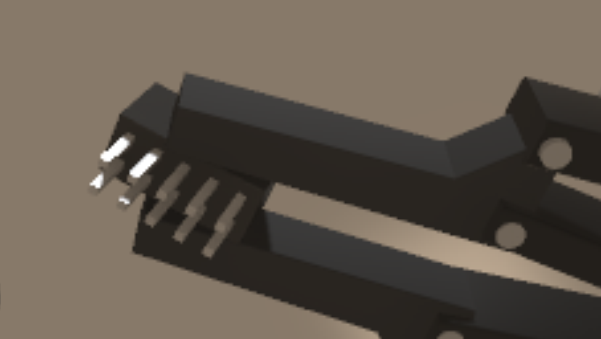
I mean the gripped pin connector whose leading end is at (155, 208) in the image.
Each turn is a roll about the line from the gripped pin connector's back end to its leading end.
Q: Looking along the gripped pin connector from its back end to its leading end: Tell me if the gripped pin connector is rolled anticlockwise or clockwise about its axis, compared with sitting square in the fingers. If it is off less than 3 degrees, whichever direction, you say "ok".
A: Anticlockwise
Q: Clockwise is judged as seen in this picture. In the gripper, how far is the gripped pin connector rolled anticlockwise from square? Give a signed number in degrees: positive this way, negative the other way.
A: -5
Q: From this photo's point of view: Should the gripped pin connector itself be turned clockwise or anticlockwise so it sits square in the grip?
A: Anticlockwise
